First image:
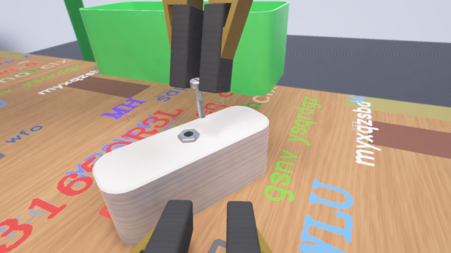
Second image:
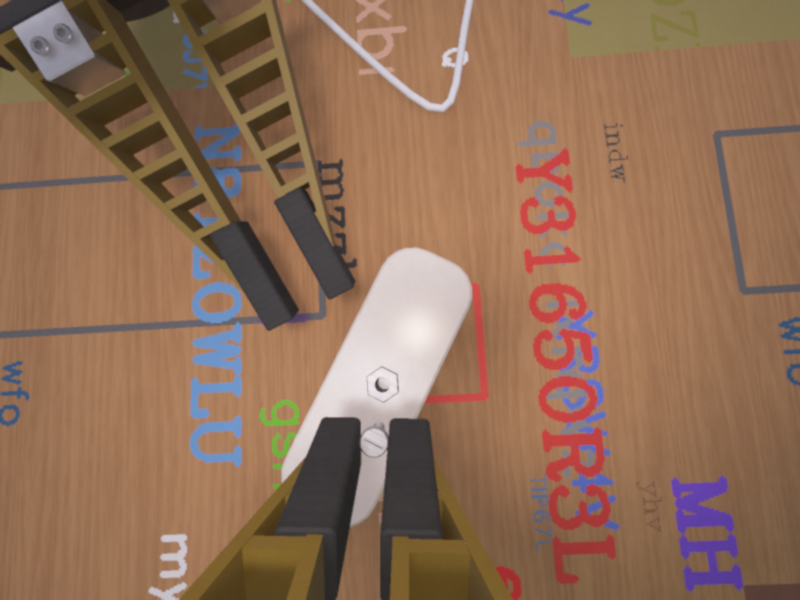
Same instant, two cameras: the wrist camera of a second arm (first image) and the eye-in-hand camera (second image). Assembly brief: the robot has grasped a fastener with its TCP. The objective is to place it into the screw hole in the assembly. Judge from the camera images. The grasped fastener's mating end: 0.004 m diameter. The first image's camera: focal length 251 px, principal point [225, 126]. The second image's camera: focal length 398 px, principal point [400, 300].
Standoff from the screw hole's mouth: 3.6 mm
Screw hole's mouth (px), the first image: [188, 133]
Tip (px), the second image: [379, 428]
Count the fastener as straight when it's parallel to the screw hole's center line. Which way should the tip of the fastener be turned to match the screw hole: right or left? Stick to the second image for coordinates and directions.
Right
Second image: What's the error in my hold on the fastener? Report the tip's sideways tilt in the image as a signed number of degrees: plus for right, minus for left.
-2.0°
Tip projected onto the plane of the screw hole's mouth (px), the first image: [202, 122]
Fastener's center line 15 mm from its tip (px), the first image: [198, 91]
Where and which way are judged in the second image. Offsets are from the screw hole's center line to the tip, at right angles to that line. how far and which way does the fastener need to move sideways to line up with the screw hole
0.6 mm right
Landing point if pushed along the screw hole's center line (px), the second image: [380, 426]
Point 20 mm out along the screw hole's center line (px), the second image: [375, 390]
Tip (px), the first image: [202, 116]
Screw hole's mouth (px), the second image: [382, 384]
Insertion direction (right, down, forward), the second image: [0.04, 0.13, 0.99]
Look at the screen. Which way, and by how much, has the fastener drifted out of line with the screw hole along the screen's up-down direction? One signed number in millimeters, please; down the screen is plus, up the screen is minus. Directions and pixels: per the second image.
+13.0 mm
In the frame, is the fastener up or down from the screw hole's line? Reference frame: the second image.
It's down from the line in the frame.
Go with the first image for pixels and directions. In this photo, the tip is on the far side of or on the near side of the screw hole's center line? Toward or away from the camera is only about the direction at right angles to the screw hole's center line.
Far side
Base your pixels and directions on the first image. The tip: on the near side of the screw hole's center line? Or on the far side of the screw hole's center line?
Far side
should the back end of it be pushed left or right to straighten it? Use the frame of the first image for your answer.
right
